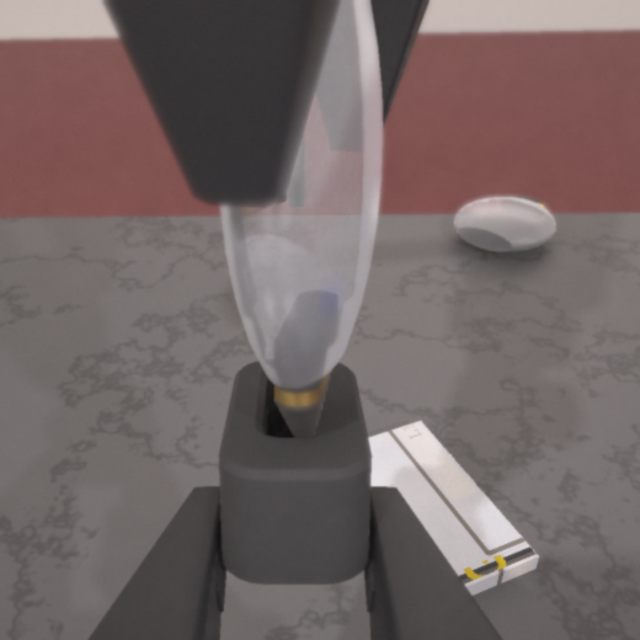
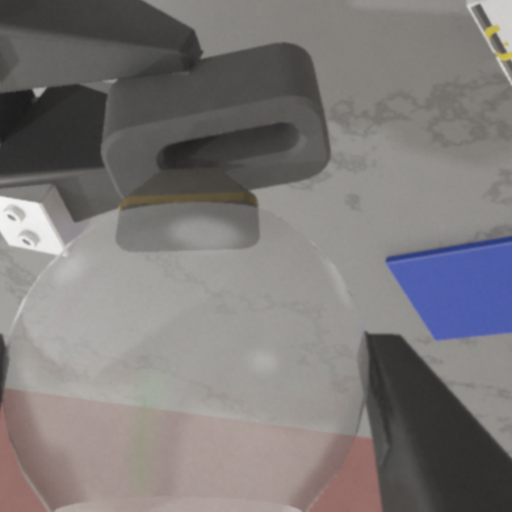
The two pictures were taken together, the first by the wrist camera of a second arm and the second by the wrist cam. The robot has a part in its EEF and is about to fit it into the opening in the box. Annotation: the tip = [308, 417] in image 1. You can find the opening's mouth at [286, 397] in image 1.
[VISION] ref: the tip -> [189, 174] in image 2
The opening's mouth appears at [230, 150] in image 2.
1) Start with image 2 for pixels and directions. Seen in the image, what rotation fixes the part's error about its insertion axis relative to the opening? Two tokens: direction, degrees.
anticlockwise 9
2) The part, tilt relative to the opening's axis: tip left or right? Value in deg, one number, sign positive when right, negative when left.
2
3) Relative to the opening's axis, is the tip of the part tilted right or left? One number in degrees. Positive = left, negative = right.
-2
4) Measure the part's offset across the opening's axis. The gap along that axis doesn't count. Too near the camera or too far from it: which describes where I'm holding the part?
Too far from it.
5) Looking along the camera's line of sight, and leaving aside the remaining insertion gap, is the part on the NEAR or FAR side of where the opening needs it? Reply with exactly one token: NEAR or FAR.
FAR
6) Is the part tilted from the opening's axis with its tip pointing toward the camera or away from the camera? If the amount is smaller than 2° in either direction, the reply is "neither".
neither
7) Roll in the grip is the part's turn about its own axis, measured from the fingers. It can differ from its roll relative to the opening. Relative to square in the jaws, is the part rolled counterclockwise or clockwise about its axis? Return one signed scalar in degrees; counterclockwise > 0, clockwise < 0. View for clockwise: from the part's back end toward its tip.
5
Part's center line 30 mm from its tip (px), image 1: [308, 199]
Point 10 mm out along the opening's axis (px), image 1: [286, 334]
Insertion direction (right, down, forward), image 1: [0.00, 0.94, 0.33]
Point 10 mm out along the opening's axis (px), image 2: [233, 192]
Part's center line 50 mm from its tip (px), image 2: [178, 454]
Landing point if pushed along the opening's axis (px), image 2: [189, 172]
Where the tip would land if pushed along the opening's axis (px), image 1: [308, 421]
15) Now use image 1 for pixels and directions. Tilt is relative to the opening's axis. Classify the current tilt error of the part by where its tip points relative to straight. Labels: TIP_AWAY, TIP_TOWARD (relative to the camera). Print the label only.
TIP_AWAY
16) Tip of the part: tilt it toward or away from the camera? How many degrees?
Toward, 2°
